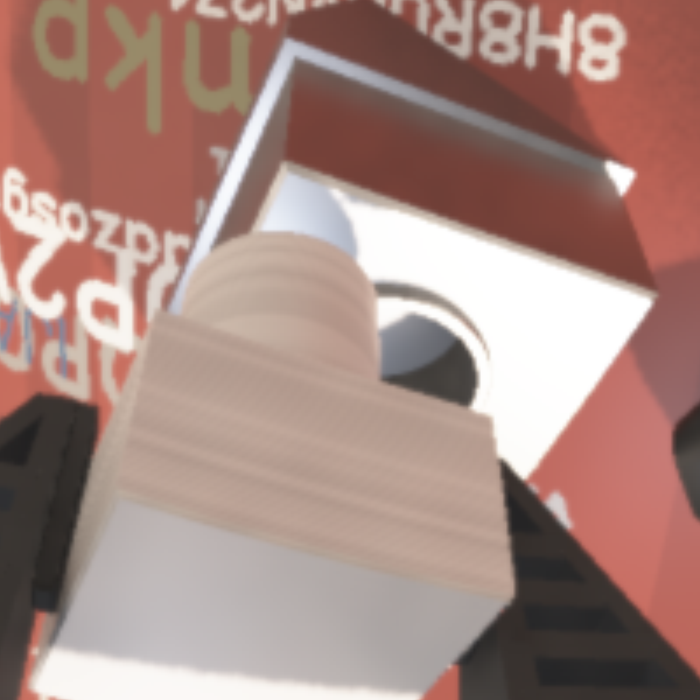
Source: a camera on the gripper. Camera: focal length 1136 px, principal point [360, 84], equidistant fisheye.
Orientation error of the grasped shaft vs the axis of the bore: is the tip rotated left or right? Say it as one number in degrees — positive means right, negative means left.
0

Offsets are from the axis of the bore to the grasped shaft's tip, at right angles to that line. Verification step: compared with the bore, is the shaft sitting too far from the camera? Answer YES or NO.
NO

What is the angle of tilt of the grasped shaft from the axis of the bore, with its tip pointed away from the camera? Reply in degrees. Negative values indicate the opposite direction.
-2

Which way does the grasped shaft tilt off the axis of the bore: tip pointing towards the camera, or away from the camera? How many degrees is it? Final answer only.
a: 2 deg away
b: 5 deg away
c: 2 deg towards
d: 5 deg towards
c
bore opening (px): [380, 384]
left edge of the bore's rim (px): [282, 382]
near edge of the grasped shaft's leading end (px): [281, 234]
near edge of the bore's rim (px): [385, 307]
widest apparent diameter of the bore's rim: 197 px
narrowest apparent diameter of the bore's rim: 145 px
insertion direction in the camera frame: [-0.01, -0.45, 0.90]
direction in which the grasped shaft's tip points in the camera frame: [0.00, -0.47, 0.88]
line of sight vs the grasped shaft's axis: 39 deg
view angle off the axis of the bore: 42 deg
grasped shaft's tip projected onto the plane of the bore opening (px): [283, 285]
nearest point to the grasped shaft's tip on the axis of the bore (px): [381, 398]
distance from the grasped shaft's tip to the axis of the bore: 2.01 cm
